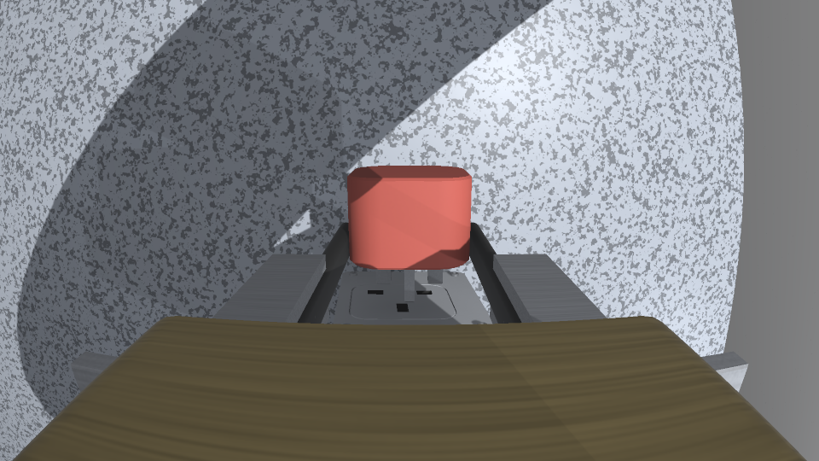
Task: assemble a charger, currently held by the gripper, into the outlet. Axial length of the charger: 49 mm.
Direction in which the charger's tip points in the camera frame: [0.00, 0.97, 0.25]
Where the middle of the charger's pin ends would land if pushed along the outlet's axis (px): [408, 307]
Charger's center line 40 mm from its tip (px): [409, 194]
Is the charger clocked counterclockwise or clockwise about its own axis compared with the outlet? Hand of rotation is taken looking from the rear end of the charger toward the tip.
Clockwise
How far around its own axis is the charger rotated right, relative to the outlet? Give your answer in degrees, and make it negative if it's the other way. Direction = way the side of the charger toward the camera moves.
-4.6
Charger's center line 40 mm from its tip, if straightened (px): [412, 194]
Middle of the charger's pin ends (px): [409, 291]
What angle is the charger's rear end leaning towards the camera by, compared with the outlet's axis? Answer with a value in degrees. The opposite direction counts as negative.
1.0
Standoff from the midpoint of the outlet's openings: 7.2 mm
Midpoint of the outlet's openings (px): [401, 300]
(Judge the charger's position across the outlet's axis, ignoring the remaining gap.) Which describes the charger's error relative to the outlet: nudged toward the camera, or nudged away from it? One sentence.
It's nudged toward the camera.
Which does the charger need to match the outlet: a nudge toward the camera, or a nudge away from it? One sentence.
It needs a nudge away from the camera.
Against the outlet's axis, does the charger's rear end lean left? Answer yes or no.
Yes
